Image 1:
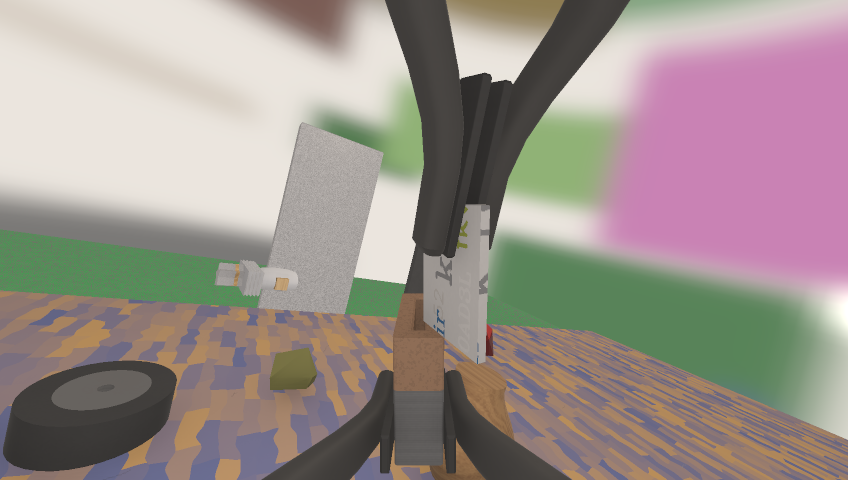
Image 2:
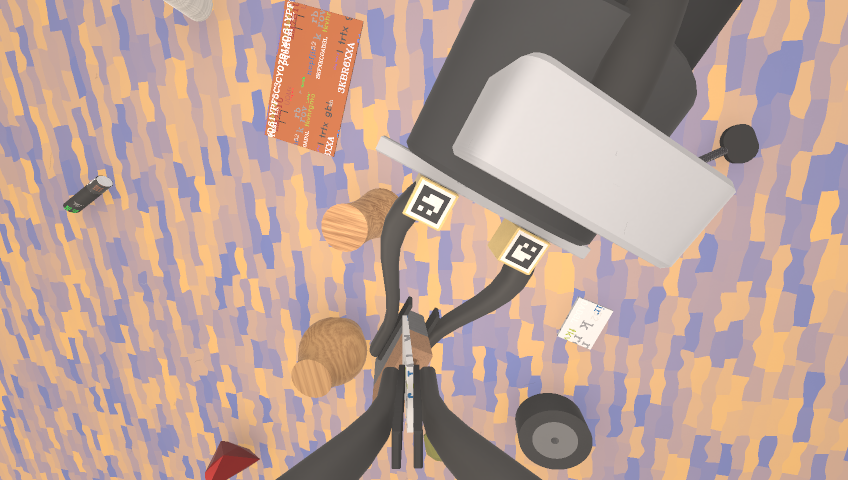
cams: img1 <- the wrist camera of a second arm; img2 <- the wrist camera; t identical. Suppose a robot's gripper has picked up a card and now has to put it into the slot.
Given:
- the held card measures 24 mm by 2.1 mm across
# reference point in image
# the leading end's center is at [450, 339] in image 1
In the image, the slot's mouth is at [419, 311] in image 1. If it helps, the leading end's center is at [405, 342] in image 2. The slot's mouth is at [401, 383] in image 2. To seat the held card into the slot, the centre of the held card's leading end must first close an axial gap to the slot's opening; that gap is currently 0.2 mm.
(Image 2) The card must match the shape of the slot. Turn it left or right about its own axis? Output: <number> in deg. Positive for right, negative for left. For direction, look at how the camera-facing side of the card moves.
26.7
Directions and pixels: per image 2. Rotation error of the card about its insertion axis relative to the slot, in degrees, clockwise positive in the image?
-26.7
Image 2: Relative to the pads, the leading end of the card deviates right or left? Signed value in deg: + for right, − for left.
-4.4
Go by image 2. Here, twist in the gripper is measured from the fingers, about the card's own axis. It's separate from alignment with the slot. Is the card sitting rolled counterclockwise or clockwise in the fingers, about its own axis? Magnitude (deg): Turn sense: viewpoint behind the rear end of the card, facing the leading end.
Clockwise, 0.2°
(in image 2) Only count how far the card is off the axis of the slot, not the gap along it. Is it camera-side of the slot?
Yes.
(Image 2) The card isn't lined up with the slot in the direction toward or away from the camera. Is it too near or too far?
Too near
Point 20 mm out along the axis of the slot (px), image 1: [419, 245]
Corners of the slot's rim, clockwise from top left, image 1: [415, 297], [424, 297], [424, 329], [413, 329]
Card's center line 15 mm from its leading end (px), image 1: [450, 277]
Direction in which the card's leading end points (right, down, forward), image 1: [0.00, 0.99, 0.13]
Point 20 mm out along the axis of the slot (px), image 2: [404, 421]
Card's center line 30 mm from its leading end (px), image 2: [409, 395]
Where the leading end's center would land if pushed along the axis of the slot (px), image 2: [405, 341]
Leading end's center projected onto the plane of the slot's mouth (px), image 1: [450, 339]
